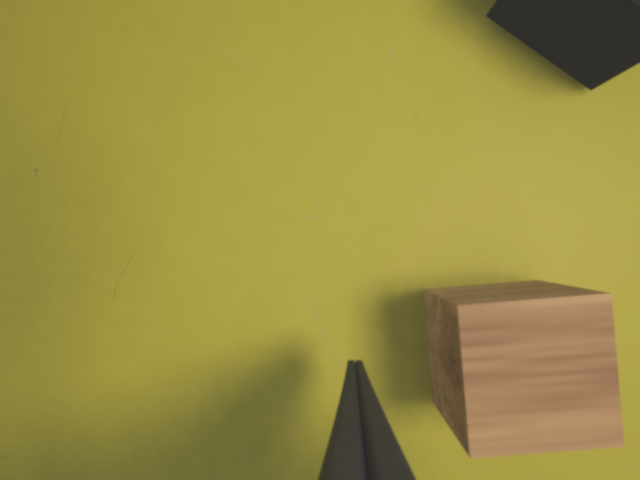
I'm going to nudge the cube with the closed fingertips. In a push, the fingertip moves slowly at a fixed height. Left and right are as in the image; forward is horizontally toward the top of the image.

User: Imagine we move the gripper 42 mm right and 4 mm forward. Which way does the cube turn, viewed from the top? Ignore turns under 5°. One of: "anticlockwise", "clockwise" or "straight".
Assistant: straight

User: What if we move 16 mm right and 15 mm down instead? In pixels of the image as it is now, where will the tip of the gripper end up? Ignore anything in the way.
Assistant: [394, 365]

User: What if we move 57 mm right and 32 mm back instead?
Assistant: [522, 474]

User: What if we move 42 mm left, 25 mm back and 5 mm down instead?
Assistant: [232, 443]

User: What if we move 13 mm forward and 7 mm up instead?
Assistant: [355, 342]
